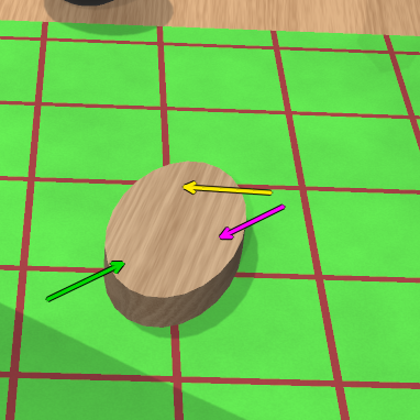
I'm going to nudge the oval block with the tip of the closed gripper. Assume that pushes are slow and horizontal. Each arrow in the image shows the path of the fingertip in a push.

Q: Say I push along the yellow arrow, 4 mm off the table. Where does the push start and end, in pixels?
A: From [270, 192] to [185, 187]

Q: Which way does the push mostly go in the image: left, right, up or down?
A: left

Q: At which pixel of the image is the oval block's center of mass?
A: [175, 239]

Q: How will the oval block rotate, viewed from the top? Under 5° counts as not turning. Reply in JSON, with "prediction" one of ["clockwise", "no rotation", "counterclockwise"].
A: {"prediction": "counterclockwise"}
